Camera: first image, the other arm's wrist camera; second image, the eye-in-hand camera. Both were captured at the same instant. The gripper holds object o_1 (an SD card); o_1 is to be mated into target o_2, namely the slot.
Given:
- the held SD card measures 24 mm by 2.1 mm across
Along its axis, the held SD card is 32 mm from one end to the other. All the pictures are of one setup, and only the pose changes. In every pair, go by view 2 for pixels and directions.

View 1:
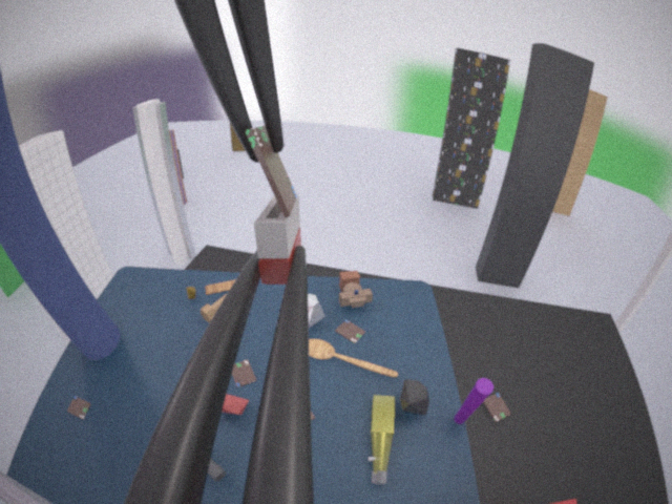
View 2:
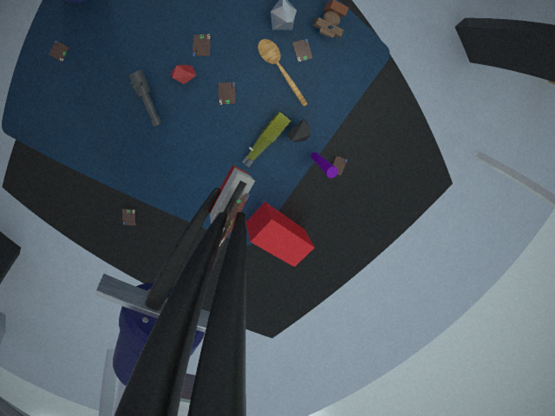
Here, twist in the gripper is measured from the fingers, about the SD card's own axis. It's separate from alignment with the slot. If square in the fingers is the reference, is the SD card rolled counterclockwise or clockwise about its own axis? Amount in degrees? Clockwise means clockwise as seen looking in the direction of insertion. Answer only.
clockwise, 28°
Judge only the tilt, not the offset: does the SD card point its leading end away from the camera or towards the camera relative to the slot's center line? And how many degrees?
away, 16°
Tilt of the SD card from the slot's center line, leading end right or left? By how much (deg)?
right, 13°
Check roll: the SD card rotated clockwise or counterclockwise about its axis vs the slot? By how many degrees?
counterclockwise, 2°
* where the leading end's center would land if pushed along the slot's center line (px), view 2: (238, 211)

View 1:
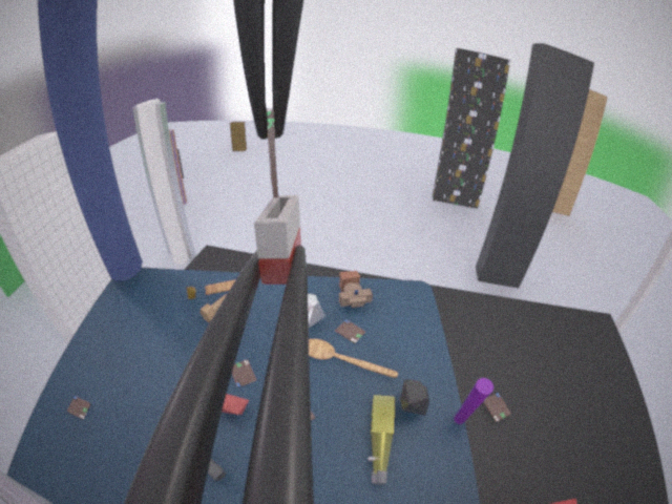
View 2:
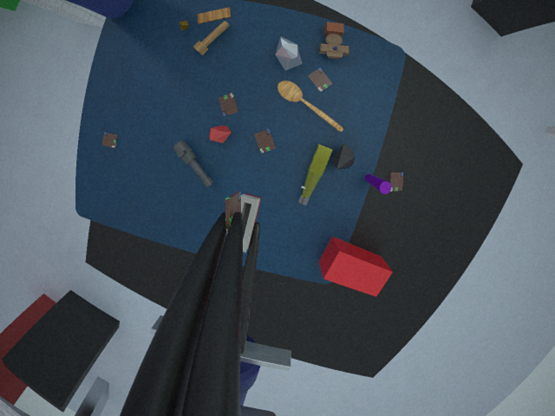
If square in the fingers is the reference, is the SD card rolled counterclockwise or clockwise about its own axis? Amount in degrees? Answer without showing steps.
0°
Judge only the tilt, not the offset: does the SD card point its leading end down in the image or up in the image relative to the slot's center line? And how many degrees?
up, 4°
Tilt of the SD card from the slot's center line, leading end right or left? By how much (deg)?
right, 1°
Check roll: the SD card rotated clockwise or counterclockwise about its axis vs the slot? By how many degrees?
counterclockwise, 15°
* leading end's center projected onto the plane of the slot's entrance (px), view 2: (241, 210)
